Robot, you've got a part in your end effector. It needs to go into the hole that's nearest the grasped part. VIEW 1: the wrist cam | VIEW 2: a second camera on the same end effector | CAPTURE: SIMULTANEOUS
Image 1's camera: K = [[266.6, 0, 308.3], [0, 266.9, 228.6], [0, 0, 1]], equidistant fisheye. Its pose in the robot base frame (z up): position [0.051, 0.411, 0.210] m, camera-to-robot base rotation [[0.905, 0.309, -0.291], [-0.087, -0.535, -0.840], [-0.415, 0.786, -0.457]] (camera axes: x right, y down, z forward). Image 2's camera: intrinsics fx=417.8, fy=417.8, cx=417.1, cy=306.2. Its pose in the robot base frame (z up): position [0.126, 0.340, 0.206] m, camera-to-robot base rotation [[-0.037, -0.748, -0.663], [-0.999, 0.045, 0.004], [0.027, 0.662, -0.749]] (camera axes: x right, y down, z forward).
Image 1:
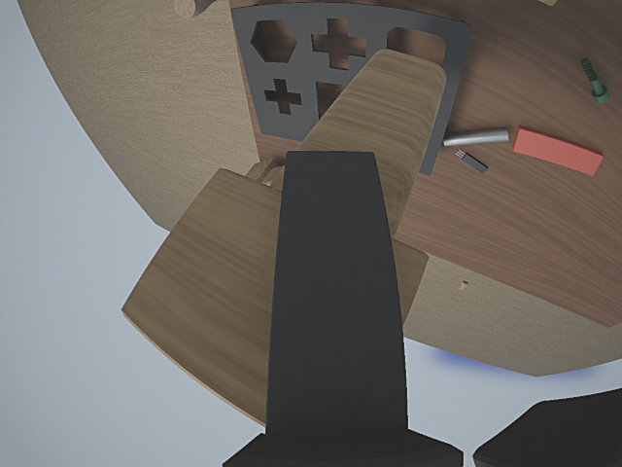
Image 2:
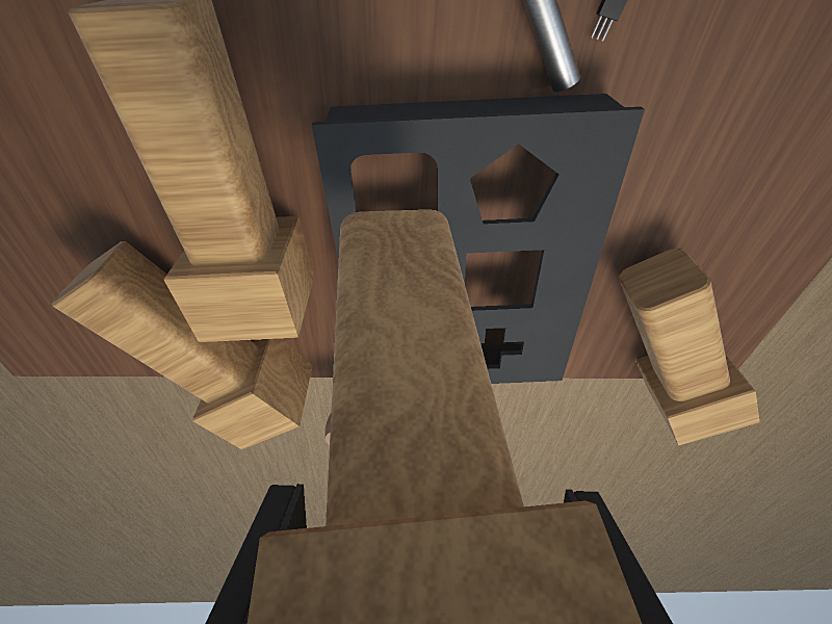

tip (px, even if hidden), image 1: (406,86)
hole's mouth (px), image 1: (414,57)
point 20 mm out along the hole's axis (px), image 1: (410,66)
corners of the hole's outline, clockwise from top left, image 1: (387,25), (447,37), (437,88), (384,75)
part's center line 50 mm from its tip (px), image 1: (376,144)
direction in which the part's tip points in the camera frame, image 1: [0.47, -0.80, 0.37]
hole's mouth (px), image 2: (395,195)
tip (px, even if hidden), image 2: (395,252)
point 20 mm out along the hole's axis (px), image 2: (395,217)
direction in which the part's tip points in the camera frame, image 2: [-0.10, -0.71, 0.70]
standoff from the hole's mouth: 48.0 mm
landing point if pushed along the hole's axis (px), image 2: (396,192)
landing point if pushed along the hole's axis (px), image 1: (416,58)

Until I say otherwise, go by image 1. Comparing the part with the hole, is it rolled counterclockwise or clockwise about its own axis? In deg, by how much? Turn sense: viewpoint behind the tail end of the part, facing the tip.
clockwise, 3°

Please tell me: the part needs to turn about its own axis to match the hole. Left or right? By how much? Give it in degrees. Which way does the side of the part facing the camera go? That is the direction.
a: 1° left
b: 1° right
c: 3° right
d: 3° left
d

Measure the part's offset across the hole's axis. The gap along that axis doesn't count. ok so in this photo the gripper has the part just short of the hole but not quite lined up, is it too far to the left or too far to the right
too far to the right

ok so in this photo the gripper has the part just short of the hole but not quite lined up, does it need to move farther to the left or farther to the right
farther to the left

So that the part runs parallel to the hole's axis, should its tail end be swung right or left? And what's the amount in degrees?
right, 3°

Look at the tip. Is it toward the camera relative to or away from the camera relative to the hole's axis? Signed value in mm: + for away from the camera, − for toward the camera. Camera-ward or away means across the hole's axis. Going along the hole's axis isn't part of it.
0.2

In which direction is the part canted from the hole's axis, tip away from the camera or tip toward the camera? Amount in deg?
toward, 5°

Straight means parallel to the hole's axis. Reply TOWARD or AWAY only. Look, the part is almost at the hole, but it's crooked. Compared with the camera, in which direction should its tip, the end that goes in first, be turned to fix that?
AWAY

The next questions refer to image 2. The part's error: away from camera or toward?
Toward the camera.

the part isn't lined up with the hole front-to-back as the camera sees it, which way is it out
forward, toward the camera

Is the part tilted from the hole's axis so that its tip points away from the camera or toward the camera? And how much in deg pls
toward, 4°

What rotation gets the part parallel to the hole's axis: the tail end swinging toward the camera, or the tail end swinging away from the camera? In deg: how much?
toward, 4°
